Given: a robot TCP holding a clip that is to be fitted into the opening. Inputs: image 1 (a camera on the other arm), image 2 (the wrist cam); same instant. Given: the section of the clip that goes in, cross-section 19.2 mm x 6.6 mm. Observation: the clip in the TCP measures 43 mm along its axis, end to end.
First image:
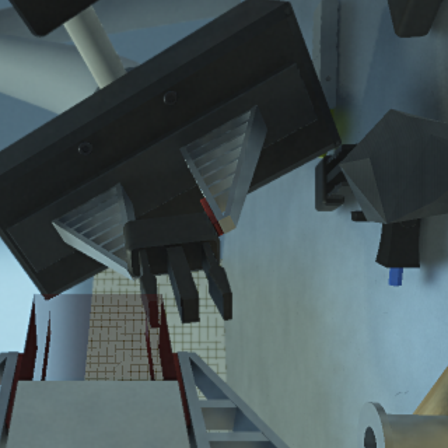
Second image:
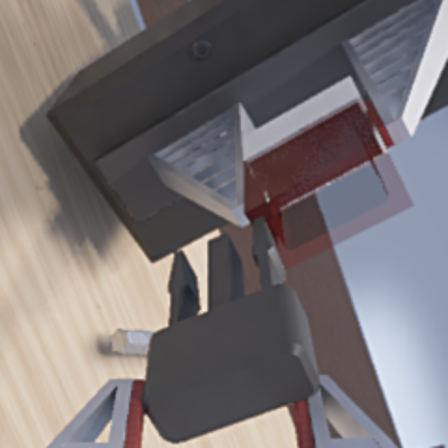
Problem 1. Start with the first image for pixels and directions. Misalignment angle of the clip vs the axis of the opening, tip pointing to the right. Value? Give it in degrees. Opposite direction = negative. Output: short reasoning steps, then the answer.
Tip at (190, 310)
30 mm back along its center line: (172, 251)
If it were straight, that would be at (174, 246)
The difference has a component of 2.9 px to the left
At about 4.0 px/mm, that's 2.9 / 4.0 = 0.7 mm
Its back end leans asin(0.7 / 30) = 1° that way, so its tip points to the right
Final answer: 1
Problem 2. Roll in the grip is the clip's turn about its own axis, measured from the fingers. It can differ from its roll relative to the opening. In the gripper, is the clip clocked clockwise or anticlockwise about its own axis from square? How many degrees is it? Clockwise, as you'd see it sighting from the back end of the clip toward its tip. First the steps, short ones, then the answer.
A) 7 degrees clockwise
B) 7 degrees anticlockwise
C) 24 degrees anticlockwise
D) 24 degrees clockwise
Across its tip, its midline runs from (149, 315) to (232, 306)
Square in the fingers, that would run from (153, 328) to (228, 292)
So it's rolled about 24° anticlockwise
Final answer: C
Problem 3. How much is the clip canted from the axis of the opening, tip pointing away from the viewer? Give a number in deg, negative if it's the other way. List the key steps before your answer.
Tip at (190, 310)
30 mm back along its center line: (172, 251)
If it were straight, that would be at (174, 246)
The difference has a component of 4.1 px away from the viewer
At about 3.54 px/mm, that's 4.1 / 3.54 = 1.2 mm
Its back end leans asin(1.2 / 30) = 2° that way, so its tip points toward the viewer
Final answer: -2
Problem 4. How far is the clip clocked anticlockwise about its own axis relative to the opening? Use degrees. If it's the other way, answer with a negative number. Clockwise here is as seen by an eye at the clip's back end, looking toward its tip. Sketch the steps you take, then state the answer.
Across its tip, its midline runs from (149, 315) to (232, 306)
Matched to the opening, that would run from (149, 311) to (232, 310)
So it's rolled about 7° clockwise
Final answer: -7
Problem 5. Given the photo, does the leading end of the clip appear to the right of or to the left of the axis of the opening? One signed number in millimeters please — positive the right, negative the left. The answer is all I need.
19.4
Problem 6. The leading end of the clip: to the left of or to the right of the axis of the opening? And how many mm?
19.4 mm right
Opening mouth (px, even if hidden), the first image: (97, 321)
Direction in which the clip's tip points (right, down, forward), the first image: [0.02, 0.50, -0.87]
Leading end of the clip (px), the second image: (225, 250)
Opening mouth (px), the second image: (328, 209)
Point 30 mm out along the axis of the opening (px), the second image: (349, 293)
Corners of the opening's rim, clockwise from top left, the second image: (267, 219), (372, 163), (391, 199), (287, 252)
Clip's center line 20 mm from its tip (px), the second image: (227, 309)
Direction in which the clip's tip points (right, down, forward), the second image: [-0.02, -0.53, 0.85]
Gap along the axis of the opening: 0.4 mm
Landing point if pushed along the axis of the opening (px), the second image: (225, 249)
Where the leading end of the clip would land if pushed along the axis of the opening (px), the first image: (190, 311)
